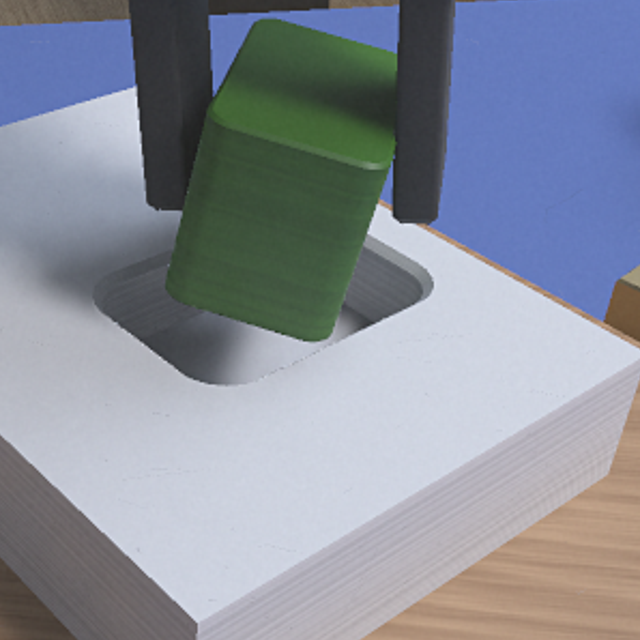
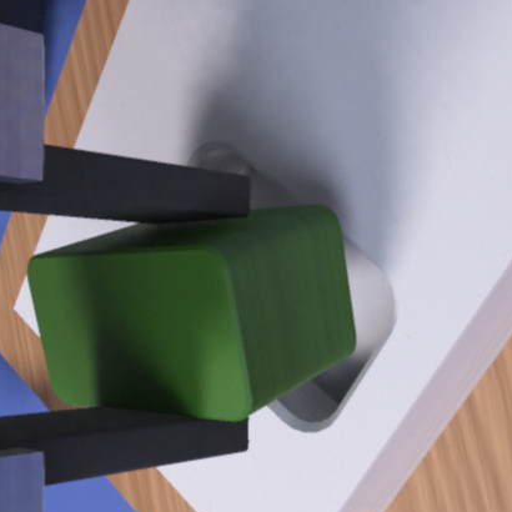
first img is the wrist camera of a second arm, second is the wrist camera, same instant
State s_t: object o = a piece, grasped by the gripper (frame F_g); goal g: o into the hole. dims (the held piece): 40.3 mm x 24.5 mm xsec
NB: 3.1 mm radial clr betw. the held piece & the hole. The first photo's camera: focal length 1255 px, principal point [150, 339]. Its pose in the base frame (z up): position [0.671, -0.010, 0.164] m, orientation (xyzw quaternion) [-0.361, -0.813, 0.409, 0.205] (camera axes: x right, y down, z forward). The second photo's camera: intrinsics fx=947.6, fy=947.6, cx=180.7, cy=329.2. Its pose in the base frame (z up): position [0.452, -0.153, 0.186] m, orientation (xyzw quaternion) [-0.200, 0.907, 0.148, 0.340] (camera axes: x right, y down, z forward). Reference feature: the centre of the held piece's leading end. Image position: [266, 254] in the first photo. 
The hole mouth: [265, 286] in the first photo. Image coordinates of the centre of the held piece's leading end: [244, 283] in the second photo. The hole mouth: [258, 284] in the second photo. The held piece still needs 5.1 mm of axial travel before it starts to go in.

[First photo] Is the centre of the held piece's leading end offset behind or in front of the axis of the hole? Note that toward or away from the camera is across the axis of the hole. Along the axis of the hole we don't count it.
behind
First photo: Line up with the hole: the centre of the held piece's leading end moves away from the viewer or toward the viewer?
toward
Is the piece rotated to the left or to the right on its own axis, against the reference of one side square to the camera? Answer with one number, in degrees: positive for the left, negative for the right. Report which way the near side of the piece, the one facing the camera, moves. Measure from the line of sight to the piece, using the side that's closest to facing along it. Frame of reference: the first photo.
+1
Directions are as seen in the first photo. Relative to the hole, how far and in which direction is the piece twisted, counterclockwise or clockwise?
It's twisted 37° counterclockwise.
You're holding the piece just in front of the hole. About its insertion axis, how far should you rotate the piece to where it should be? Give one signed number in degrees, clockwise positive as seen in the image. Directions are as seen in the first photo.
+37°
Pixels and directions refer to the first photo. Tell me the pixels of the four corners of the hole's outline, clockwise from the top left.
[83, 289], [304, 203], [442, 283], [216, 391]
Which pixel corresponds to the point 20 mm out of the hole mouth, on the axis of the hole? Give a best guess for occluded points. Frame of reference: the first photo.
[278, 170]
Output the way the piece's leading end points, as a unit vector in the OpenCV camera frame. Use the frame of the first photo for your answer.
[-0.19, 0.79, 0.58]
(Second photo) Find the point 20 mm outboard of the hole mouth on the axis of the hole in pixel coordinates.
[178, 297]
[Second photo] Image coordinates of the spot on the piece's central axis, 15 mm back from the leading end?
[187, 308]
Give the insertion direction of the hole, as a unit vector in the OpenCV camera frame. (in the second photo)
[0.68, -0.13, 0.72]
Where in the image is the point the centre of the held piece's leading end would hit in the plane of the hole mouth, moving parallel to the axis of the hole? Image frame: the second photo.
[263, 281]
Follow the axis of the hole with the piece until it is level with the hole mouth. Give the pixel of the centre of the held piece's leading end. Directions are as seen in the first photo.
[263, 282]
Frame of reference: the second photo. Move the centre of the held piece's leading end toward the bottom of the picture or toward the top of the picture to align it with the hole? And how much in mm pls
0 mm
